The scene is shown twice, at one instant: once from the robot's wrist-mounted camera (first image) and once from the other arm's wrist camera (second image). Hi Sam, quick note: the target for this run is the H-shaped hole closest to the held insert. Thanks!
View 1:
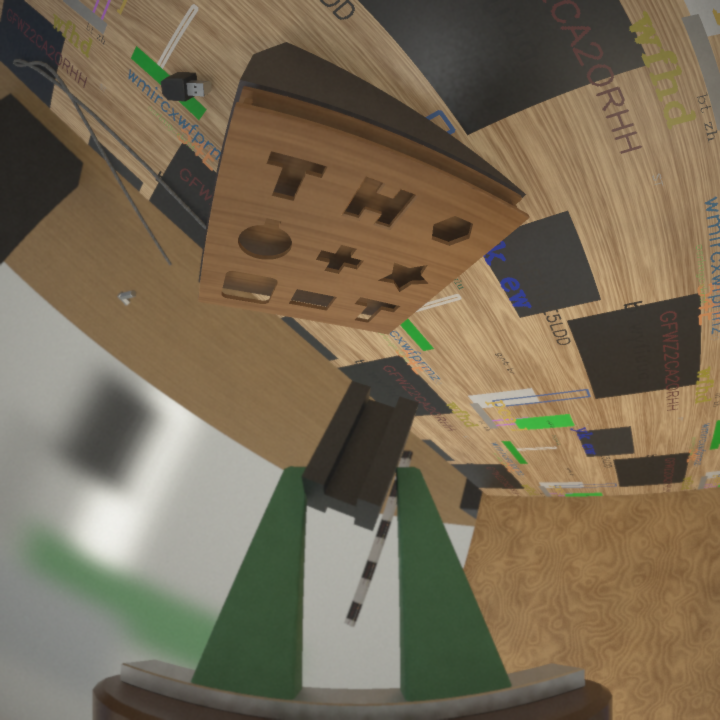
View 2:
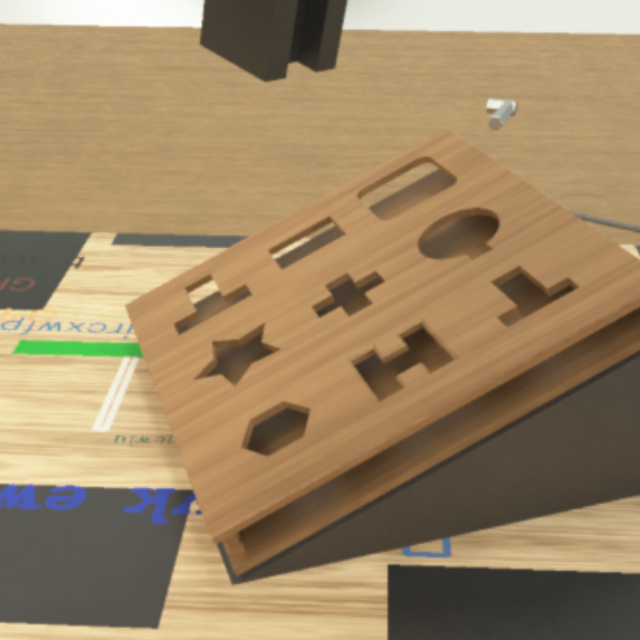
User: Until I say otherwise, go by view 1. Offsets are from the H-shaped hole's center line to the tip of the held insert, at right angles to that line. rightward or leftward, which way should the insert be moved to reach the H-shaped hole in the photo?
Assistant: rightward

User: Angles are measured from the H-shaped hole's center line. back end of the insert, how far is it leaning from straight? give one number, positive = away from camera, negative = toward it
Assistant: -25°

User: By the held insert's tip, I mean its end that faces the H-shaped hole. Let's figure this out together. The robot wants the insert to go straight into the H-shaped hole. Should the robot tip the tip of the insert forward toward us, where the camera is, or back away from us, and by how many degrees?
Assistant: Forward toward us, 25 degrees.

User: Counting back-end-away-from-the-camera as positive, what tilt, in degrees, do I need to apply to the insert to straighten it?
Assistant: 25 degrees

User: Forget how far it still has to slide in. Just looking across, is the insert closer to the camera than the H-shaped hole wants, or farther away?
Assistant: farther away

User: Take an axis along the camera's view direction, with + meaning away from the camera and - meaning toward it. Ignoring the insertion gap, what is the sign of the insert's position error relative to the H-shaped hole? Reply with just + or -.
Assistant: +

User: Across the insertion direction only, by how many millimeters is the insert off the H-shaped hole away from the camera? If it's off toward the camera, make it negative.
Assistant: +6.0 mm

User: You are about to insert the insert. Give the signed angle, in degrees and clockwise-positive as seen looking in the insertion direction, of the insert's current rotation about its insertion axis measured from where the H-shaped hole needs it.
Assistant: -26°

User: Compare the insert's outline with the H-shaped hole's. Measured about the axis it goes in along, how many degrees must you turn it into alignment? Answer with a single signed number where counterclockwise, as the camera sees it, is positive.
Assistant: -26 degrees

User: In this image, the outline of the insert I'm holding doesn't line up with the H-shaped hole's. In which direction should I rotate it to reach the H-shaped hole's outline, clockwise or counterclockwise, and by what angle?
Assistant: Clockwise, 26°.

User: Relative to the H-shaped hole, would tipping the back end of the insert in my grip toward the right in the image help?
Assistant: Yes
